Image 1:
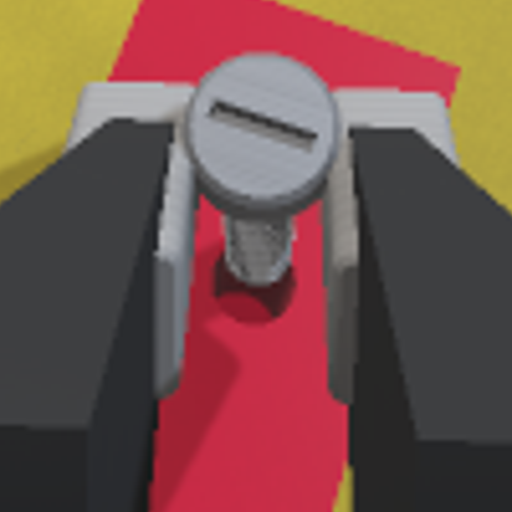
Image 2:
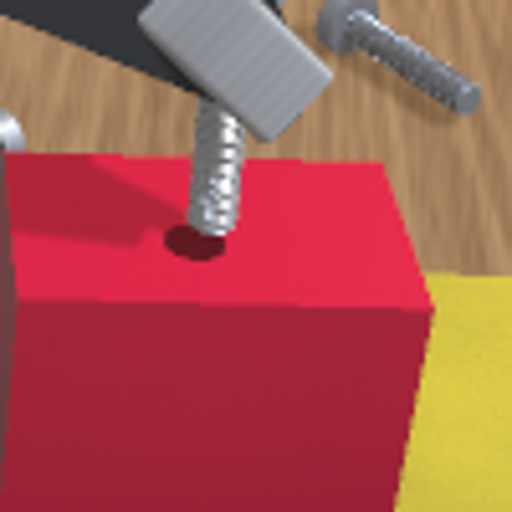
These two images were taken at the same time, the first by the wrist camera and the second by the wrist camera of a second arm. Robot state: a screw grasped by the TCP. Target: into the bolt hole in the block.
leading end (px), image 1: (258, 252)
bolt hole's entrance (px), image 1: (253, 281)
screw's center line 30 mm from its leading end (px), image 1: (261, 141)
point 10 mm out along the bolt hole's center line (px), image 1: (263, 251)
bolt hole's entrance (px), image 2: (194, 242)
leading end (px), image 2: (211, 223)
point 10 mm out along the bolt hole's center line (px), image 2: (203, 170)
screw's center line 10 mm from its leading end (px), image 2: (218, 147)
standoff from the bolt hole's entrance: 2 mm
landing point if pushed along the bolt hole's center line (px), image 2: (209, 240)
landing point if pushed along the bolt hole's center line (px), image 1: (255, 260)

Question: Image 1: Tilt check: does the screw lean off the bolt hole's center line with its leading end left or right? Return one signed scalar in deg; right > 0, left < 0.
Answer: 4

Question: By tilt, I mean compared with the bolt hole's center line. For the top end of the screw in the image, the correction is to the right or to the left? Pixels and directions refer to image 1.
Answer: right

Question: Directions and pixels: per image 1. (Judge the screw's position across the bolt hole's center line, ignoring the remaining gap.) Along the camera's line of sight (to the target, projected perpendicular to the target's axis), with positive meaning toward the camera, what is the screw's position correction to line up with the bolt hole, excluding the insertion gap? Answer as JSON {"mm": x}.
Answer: {"mm": 2}

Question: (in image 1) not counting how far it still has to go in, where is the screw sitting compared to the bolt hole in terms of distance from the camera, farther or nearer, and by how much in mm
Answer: farther, 2 mm

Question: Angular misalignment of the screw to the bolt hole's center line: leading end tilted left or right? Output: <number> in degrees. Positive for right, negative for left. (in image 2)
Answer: 2
